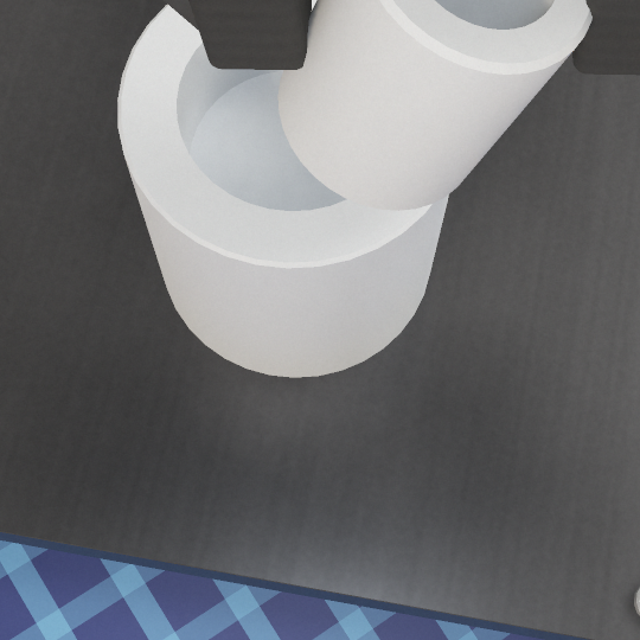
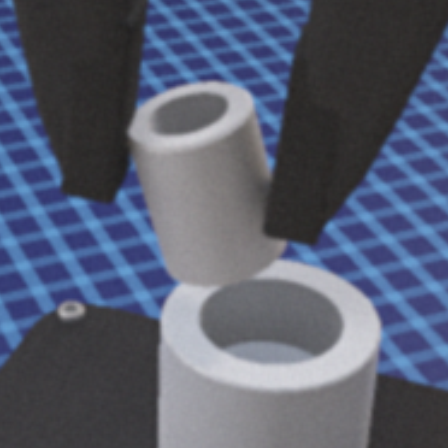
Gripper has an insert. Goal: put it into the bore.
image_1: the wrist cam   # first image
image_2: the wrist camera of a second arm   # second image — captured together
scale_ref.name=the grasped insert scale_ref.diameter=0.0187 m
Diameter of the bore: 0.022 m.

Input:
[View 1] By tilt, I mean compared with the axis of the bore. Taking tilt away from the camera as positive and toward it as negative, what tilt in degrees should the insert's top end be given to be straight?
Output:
-2°

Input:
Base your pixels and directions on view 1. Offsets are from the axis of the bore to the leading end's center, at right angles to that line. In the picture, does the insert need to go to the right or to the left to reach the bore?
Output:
It needs to go to the left.

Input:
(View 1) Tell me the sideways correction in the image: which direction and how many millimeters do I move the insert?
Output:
Left, 8 mm

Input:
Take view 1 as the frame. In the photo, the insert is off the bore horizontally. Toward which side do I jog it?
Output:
The left side

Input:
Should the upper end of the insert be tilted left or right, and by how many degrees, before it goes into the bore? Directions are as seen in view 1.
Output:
Left, 15 degrees

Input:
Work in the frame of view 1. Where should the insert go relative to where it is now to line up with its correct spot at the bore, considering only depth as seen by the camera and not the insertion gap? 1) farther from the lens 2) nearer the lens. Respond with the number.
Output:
1
